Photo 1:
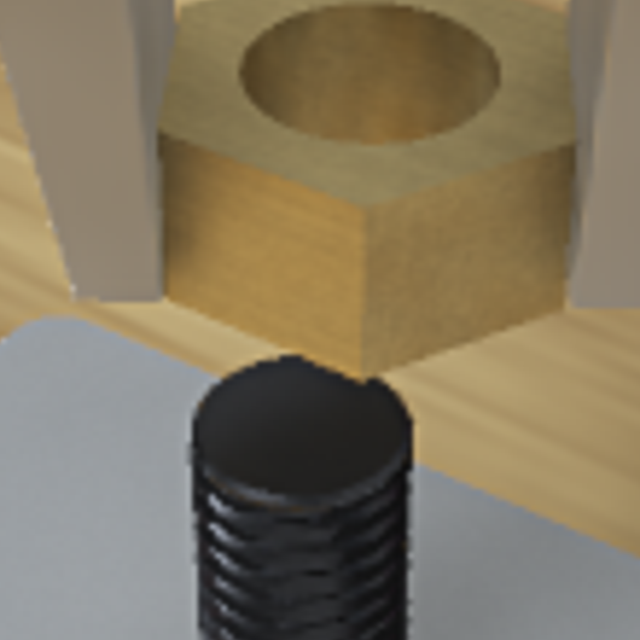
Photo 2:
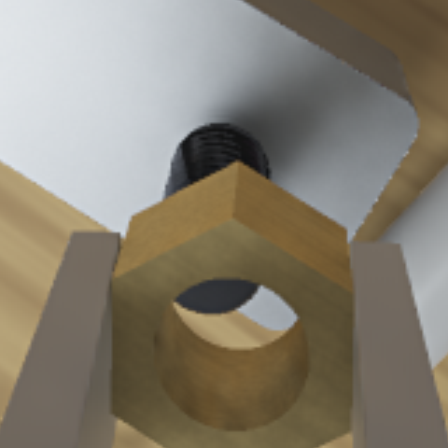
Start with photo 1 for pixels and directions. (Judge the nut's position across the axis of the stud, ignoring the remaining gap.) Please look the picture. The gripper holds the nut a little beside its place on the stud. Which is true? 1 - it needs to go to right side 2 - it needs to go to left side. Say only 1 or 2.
2
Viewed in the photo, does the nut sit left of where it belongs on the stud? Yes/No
No
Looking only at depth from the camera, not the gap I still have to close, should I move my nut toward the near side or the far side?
Toward the near side.
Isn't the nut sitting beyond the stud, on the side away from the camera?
Yes
